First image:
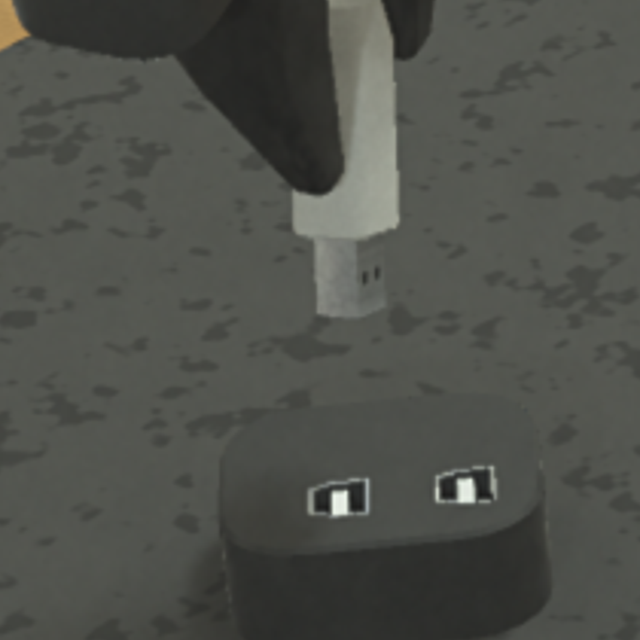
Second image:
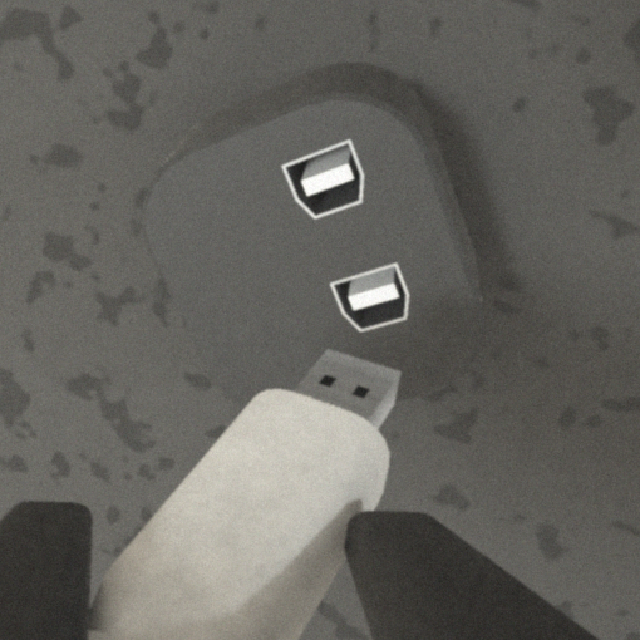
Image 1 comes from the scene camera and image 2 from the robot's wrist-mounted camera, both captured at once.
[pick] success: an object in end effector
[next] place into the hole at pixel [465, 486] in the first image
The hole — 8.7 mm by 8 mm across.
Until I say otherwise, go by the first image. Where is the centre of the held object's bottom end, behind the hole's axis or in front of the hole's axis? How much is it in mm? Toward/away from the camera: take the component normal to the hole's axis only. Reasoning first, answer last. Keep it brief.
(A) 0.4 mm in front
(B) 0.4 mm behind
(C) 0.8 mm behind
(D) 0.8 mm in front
The first image: tip at x=349, y=313, hole at x=465, y=486
The second image: tip at x=359, y=386, hole at x=326, y=182
Let g be the gap along the axis, d the offset away from the first image's camera, and s the offset to the right in the first image
s ≈ -13.7 mm
In the first image it looks 26.4 mm out along the axis: 0.85 g + 0.53 d + 0.01 s = 26.4
In the second image it looks 8.6 mm across the axis (right is positive): -0.81 d - 0.58 s = 8.6
Solving: g = 31.7 mm, d = -0.8 mm
Answer: D

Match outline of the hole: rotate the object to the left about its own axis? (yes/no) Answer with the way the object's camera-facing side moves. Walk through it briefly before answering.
Across its tip, its midline runs from x=326, y=311 to x=372, y=314
Matched to the hole, that would run from x=323, y=313 to x=375, y=312
So it's rolled about 28° to the left
Answer: No

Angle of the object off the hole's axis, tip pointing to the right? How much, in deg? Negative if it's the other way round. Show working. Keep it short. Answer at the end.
Tip at x=349, y=313
30 mm back along its center line: x=341, y=105
If it were straight, that would be at x=326, y=127
The difference has a component of 16.8 px to the right
At about 7.16 px/mm, that's 16.8 / 7.16 = 2.3 mm
Its back end leans asin(2.3 / 30) = 4° that way, so its tip points to the left
Answer: -4

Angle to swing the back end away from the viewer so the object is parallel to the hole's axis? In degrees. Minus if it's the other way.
-17

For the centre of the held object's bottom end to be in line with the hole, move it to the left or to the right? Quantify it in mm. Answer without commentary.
13.7 mm right

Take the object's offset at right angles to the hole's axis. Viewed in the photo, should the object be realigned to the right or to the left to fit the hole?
Right
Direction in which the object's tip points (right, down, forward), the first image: [0.02, 0.98, 0.18]
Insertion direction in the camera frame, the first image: [0.06, 0.88, 0.47]
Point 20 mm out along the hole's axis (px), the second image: x=312, y=239
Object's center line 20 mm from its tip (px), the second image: x=281, y=495
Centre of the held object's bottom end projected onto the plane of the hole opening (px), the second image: x=371, y=266
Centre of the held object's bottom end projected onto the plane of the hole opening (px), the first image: x=372, y=500
